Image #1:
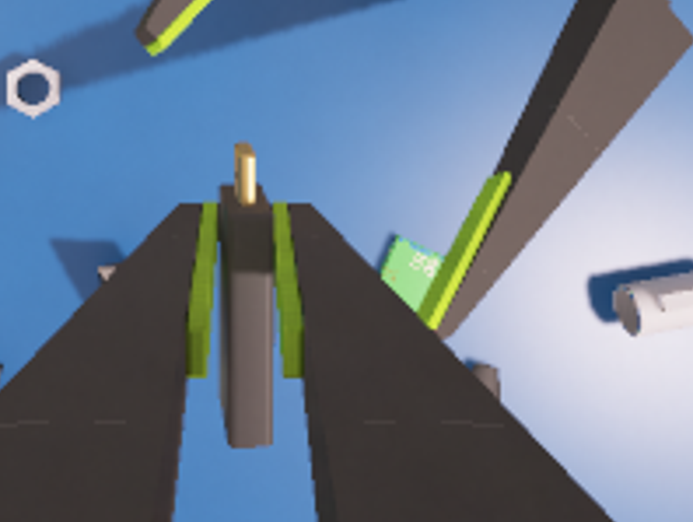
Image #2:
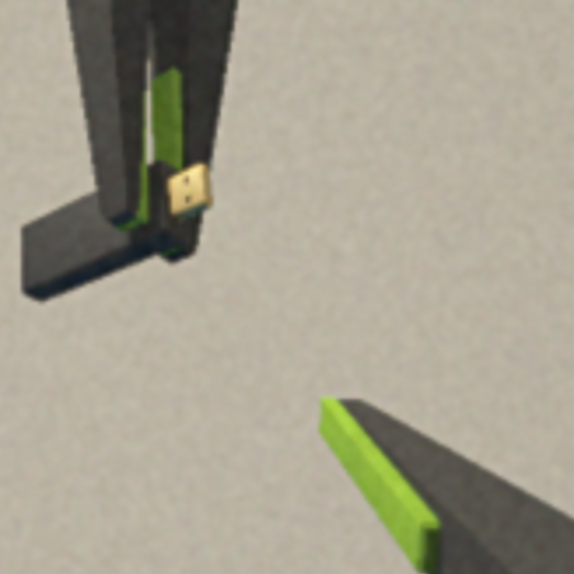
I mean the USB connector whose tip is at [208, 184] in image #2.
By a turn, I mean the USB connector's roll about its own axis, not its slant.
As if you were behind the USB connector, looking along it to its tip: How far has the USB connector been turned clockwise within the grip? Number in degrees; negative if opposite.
7
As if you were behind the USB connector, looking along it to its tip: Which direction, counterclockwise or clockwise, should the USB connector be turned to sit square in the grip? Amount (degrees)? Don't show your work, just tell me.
7° counterclockwise
